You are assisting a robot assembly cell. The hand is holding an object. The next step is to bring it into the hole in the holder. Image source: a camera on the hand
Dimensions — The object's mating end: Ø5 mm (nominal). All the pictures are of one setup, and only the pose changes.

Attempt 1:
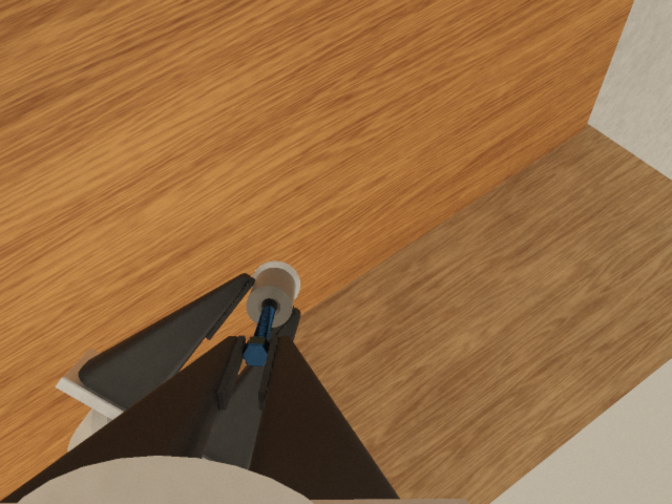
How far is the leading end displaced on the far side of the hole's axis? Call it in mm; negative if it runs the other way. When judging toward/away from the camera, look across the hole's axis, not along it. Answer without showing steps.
+0.3
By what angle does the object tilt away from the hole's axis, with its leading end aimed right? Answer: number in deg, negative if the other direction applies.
0
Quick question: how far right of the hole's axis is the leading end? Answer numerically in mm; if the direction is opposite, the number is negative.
+0.2

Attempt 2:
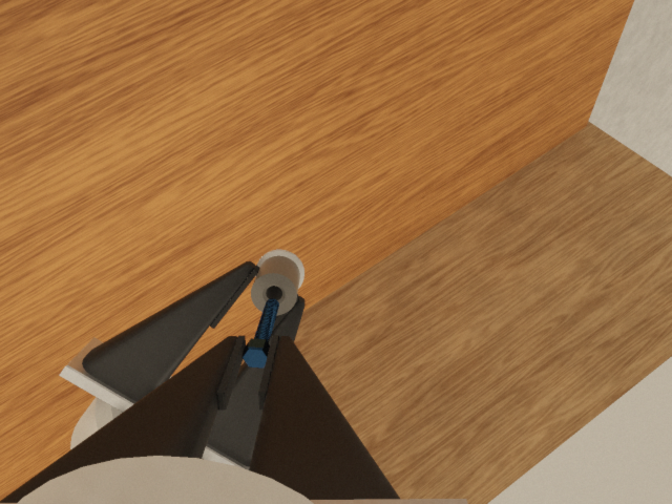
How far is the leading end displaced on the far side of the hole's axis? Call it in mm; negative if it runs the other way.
+1.7
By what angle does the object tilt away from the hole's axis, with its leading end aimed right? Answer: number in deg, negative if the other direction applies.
+1
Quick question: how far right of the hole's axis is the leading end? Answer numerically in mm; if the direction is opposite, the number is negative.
+0.5

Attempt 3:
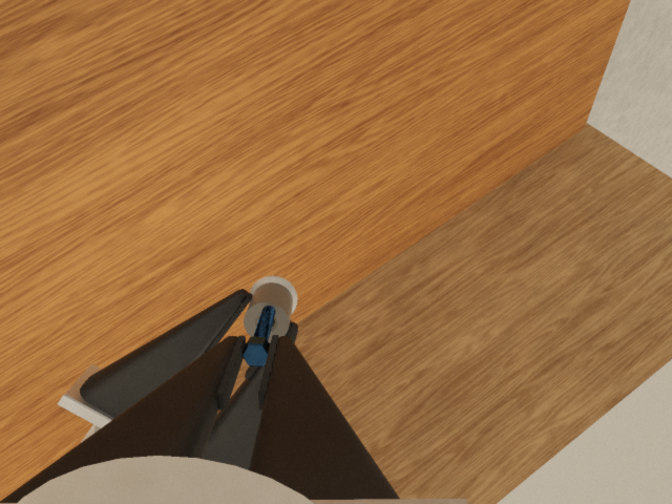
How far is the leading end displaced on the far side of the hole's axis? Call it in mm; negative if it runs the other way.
-6.4
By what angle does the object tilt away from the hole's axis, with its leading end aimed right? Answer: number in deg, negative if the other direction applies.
0

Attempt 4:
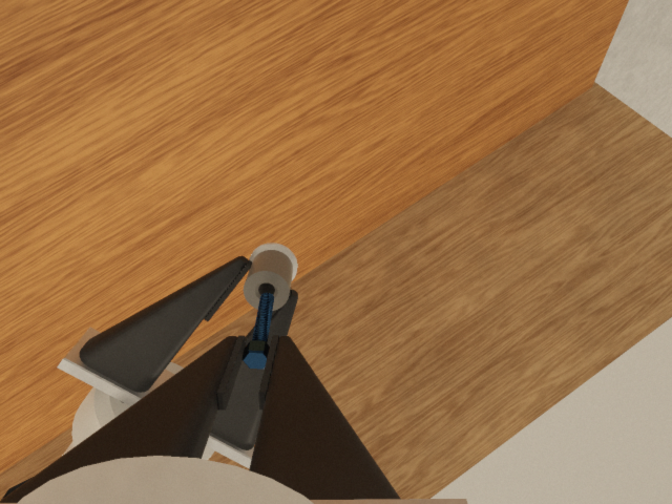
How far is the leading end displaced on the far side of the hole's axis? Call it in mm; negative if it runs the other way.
-1.0
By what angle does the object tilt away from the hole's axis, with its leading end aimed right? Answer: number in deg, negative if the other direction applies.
-3
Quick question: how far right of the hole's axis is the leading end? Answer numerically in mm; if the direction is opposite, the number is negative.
+0.9

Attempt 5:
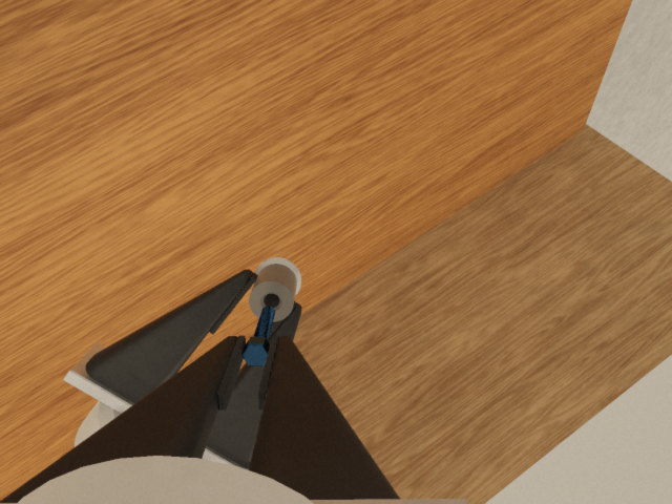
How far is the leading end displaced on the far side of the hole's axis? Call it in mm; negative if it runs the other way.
0.0
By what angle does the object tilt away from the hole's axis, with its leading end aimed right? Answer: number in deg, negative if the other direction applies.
0
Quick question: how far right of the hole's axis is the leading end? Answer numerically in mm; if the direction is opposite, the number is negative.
0.0
